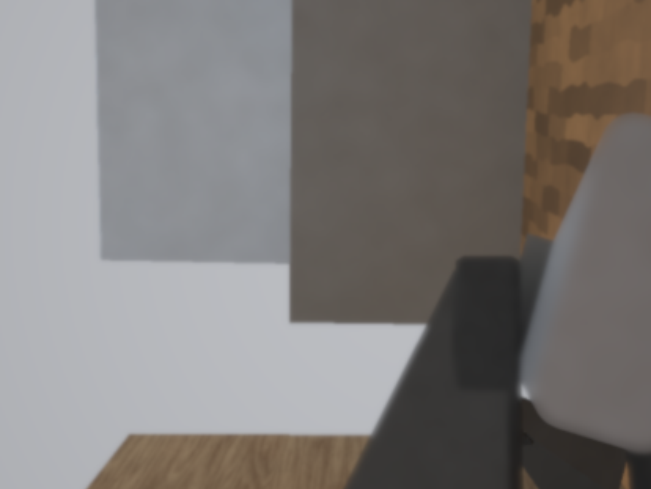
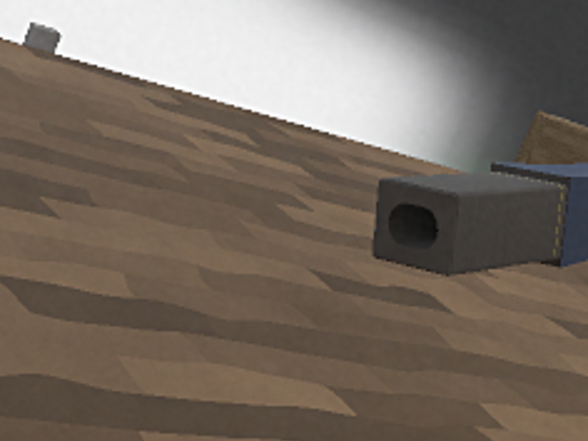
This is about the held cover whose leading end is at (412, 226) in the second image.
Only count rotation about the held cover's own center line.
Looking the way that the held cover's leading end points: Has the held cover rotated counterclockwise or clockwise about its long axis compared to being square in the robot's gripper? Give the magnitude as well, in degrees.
Clockwise, 16°
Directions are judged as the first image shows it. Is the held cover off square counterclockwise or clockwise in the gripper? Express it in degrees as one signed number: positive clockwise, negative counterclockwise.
16
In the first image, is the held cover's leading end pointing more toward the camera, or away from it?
Away
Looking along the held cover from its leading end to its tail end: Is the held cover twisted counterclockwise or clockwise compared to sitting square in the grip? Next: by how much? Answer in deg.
Counterclockwise, 16°
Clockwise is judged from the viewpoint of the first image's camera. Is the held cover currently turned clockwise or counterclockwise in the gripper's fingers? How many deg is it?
Clockwise, 16°
